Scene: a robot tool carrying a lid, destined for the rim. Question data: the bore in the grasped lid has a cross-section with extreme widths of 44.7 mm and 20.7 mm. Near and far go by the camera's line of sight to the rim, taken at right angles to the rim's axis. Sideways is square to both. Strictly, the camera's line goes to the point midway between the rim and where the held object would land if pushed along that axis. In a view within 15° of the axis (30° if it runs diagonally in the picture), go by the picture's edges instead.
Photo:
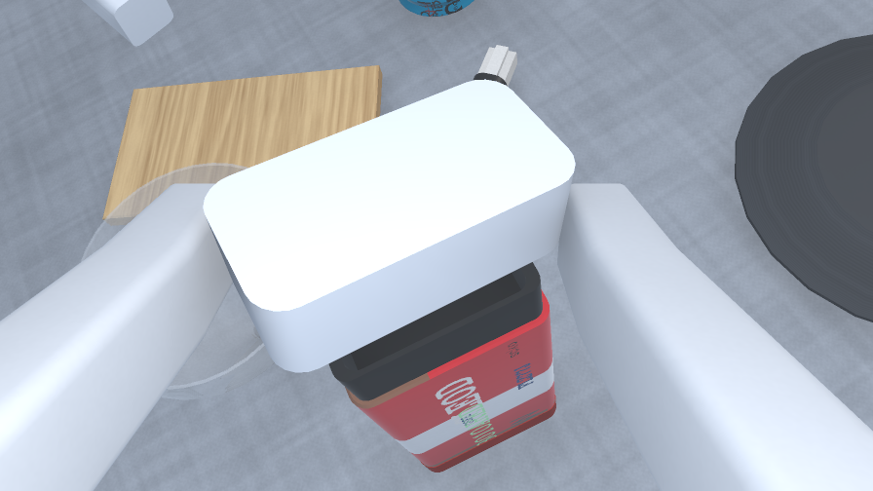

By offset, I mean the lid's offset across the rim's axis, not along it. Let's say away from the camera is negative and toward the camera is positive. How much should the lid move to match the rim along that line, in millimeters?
-5.6 mm

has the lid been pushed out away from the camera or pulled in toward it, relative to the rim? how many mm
pulled in toward the camera, 5.6 mm

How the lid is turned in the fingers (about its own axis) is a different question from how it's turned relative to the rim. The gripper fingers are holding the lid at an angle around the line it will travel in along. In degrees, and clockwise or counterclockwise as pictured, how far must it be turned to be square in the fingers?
30 degrees, clockwise

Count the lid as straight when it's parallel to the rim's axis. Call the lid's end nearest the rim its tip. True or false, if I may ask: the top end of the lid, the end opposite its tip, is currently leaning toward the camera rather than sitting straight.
False

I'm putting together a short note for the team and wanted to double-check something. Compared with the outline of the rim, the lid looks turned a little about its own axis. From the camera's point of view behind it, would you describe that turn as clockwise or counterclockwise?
Counterclockwise

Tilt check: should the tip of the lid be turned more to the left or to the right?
right
